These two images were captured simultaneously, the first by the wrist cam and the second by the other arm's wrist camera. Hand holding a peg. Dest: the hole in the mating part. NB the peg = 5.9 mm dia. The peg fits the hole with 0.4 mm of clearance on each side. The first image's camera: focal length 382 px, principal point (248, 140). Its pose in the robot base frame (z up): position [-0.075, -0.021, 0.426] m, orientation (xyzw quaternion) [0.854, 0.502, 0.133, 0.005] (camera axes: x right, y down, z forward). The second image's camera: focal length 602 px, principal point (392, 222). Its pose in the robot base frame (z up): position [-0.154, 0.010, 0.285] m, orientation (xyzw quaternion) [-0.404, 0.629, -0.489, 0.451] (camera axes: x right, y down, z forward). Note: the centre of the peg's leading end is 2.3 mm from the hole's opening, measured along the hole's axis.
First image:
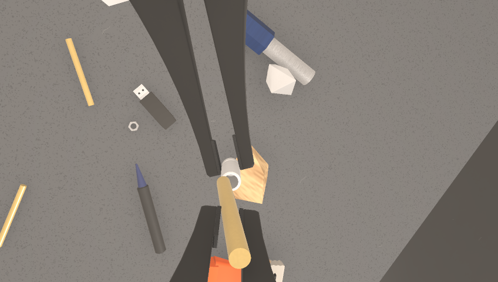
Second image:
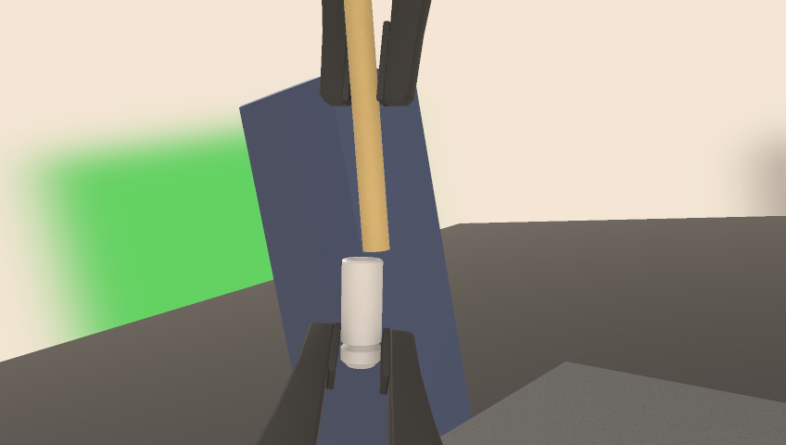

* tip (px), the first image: (223, 182)
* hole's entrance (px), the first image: (230, 181)
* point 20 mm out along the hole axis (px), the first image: (230, 199)
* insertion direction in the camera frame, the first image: [-0.05, -0.24, 0.97]
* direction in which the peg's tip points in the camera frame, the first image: [-0.13, -0.19, 0.97]
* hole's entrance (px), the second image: (362, 259)
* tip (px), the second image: (376, 249)
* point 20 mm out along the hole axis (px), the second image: (364, 169)
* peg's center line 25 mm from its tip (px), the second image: (367, 136)
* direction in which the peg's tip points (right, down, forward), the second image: [0.07, 0.99, 0.10]
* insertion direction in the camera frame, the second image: [-0.02, 1.00, 0.06]
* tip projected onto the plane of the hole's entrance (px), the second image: (376, 260)
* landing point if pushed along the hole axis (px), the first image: (223, 180)
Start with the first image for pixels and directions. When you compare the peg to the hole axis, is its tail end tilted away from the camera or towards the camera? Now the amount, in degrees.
3° towards
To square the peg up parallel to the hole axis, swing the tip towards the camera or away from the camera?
towards
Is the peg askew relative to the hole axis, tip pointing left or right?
left
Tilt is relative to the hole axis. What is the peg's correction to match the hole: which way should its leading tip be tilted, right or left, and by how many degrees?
Right, 5 degrees
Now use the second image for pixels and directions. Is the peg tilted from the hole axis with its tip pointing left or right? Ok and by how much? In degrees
5° right
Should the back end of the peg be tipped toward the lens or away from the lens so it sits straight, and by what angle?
Away from the lens, 2°
